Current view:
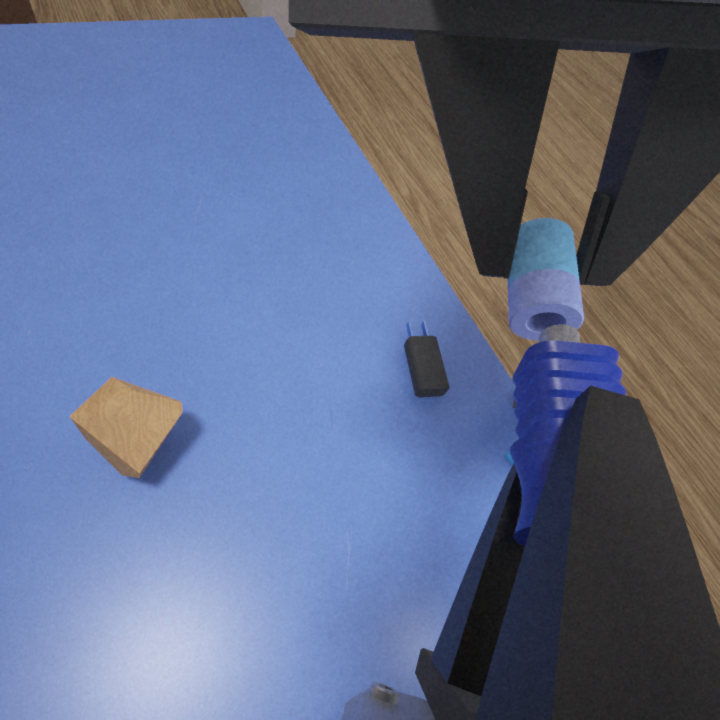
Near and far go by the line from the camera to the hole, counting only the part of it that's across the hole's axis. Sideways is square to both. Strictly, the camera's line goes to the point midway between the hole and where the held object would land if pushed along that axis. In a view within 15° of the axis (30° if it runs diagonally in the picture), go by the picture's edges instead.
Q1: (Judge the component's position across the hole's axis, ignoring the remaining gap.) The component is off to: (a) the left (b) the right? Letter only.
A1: b
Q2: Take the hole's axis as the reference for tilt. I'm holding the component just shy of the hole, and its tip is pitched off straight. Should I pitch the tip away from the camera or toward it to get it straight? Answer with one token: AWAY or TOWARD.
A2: TOWARD
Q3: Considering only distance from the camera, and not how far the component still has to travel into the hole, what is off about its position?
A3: It is too close to the camera
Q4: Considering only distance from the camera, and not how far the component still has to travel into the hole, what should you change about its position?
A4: Move it farther from the camera
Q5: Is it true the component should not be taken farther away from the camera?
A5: No
